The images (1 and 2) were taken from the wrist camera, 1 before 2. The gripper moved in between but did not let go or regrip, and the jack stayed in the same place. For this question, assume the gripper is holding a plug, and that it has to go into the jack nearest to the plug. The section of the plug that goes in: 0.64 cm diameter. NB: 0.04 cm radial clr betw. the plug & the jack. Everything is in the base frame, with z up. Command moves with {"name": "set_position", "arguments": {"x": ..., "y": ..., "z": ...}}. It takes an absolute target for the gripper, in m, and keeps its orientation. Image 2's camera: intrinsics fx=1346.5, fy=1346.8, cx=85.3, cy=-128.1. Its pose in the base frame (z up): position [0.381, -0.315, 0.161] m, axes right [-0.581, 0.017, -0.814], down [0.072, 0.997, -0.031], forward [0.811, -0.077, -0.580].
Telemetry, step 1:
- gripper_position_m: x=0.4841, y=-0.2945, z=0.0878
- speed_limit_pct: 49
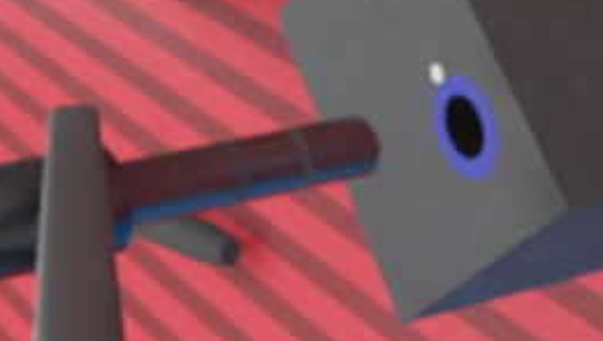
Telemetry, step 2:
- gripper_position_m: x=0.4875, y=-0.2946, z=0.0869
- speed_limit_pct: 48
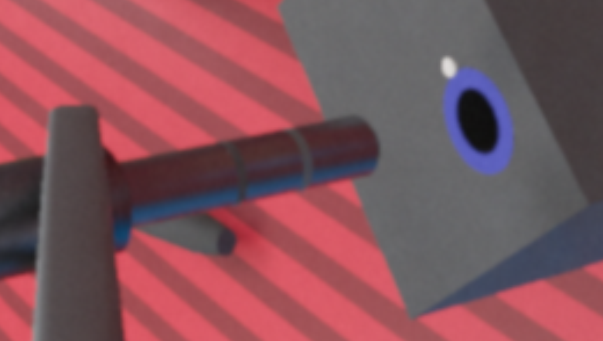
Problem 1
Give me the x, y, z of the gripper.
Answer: x=0.4875, y=-0.2946, z=0.0869
